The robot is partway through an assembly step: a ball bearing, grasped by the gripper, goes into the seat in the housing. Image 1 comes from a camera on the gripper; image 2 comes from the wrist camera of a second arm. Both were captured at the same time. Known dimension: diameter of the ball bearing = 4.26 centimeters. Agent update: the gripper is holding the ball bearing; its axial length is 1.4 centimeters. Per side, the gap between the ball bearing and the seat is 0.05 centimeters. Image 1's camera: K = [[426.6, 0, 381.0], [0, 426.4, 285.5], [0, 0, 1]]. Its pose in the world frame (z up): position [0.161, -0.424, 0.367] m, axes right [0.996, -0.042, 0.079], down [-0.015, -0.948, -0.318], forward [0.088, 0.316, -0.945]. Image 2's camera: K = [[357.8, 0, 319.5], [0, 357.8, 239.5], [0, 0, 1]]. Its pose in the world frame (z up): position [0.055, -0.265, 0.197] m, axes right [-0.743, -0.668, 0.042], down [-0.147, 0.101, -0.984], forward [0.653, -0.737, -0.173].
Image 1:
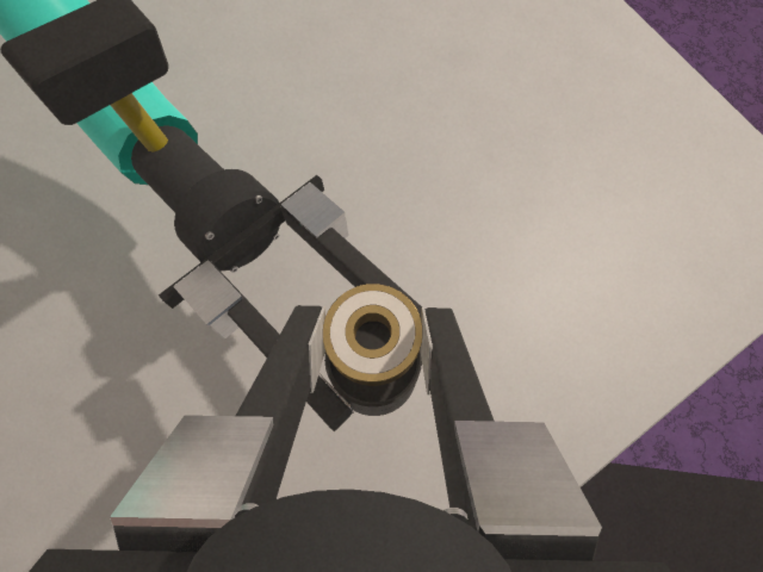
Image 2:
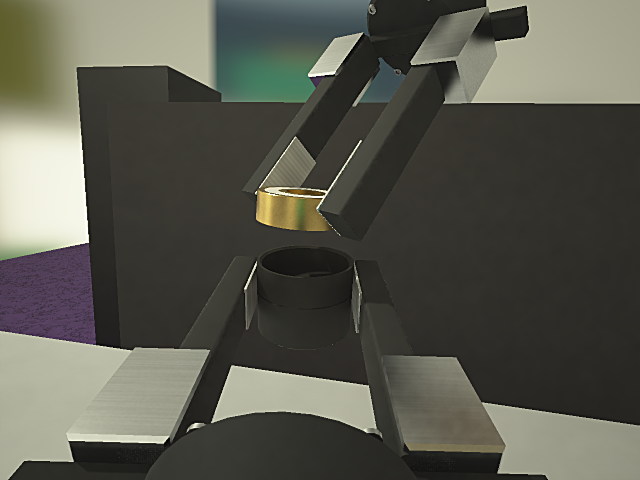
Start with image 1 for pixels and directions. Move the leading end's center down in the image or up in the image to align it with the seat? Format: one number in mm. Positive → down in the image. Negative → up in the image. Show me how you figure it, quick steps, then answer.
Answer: Leading end at (373, 338), seat at (373, 356)
Gap along the axis ≈ 20.4 mm
Pushed straight in, it lands at (373, 349)
Its miss has a component of 6.7 px up in the image
Scale that way ≈ 1.98 px/mm
Offset = 6.7 / 1.98 = 3.4 mm
So: +3.4
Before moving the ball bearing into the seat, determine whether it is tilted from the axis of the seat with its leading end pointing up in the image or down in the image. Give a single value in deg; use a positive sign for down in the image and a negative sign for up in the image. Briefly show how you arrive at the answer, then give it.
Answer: Leading end at (373, 338)
10 mm back along its center line: (372, 332)
If it were straight, that would be at (372, 331)
The difference has a component of 1.5 px down in the image
At about 2.22 px/mm, that's 1.5 / 2.22 = 0.7 mm
Its tail end leans asin(0.7 / 10) = 4° that way, so its leading end points up in the image
So: -4
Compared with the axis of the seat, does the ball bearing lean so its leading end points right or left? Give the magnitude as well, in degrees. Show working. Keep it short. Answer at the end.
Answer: Leading end at (373, 338)
10 mm back along its center line: (372, 332)
If it were straight, that would be at (372, 331)
The difference has a component of 0.1 px left
At about 2.32 px/mm, that's 0.1 / 2.32 = 0.0 mm
Its tail end leans asin(0.0 / 10) = 0° that way
So: 0 degrees
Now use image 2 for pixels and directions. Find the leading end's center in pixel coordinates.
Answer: (301, 220)
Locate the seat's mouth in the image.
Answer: (305, 259)
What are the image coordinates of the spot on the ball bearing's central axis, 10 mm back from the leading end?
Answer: (302, 199)
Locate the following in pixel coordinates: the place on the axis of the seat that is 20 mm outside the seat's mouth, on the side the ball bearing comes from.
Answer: (306, 220)
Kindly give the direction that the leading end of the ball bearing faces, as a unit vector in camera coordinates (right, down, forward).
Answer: [-0.08, 0.97, 0.24]
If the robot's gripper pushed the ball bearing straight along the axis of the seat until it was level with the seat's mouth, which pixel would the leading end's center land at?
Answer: (300, 260)
